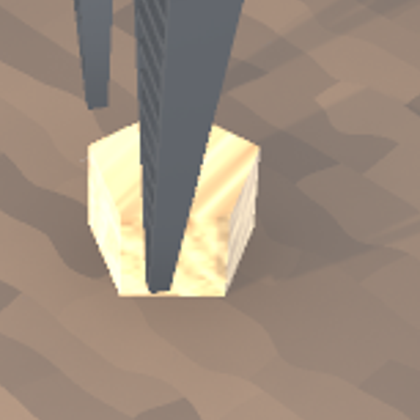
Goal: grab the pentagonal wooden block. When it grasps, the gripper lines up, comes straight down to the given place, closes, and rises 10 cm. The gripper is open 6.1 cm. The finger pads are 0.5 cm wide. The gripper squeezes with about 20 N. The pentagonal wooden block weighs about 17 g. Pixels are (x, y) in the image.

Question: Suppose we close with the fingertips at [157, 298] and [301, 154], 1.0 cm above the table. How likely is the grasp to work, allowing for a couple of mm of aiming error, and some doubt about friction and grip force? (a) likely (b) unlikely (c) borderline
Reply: c
